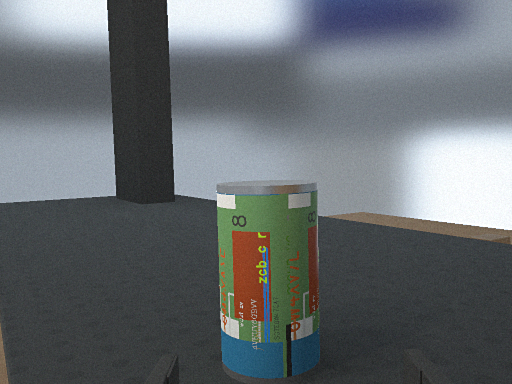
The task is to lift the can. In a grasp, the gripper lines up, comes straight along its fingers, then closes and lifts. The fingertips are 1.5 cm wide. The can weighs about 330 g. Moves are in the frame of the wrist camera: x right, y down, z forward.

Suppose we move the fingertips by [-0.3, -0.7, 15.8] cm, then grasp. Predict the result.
It's held firmly, and lifts cleanly.

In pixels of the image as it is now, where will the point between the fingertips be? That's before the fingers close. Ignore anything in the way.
[270, 273]

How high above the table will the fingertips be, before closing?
5.7 cm

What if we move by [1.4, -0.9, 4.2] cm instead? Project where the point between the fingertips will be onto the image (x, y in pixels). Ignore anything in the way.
[315, 315]

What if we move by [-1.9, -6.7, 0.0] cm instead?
[237, 186]

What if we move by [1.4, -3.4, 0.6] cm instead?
[327, 275]

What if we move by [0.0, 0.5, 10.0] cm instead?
[277, 313]
